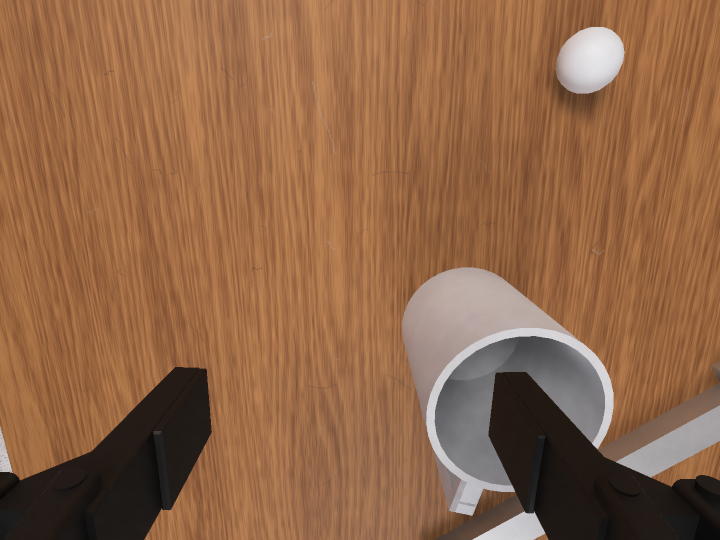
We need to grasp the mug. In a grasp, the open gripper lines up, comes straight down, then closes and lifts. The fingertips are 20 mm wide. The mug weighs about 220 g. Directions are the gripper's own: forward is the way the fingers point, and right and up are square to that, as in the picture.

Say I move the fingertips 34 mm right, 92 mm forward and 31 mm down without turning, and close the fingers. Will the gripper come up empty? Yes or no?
No
